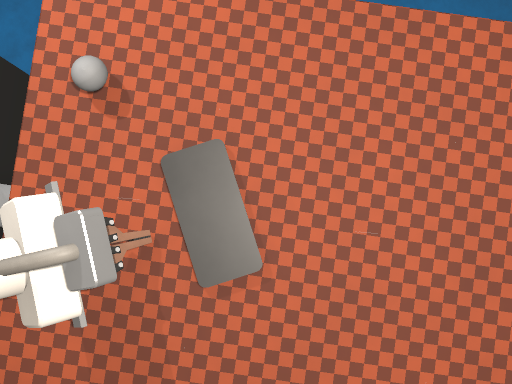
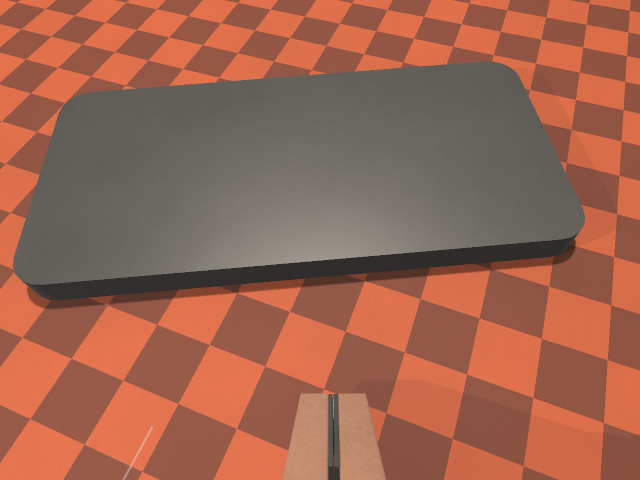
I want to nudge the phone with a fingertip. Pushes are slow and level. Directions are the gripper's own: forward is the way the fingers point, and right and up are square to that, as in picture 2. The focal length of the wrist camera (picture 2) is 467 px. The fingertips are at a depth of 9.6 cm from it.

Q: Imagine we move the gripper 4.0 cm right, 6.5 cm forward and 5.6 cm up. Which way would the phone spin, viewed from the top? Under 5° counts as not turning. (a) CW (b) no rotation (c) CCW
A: c
